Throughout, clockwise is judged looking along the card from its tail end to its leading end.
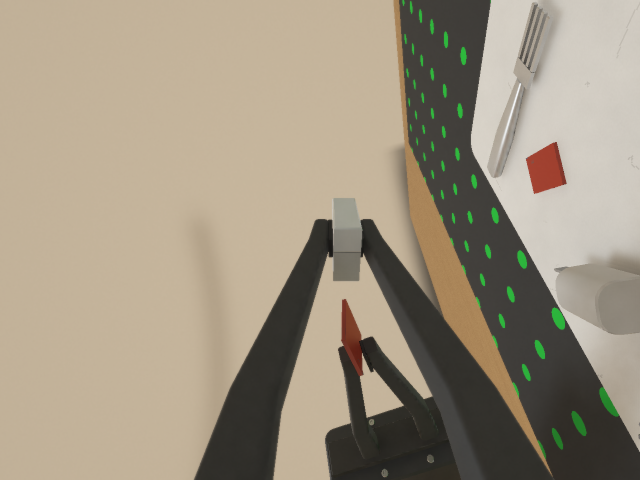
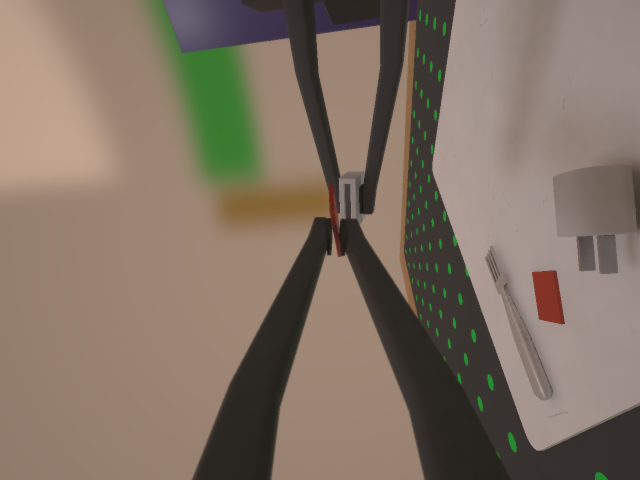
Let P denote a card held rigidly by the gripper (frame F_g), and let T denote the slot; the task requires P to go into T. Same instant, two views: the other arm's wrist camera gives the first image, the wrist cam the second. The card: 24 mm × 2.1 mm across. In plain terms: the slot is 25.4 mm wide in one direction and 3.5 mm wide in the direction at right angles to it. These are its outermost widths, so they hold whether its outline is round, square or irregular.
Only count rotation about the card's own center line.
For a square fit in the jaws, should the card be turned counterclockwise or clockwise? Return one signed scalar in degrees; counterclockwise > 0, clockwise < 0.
-13
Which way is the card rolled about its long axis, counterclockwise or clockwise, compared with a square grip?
Counterclockwise
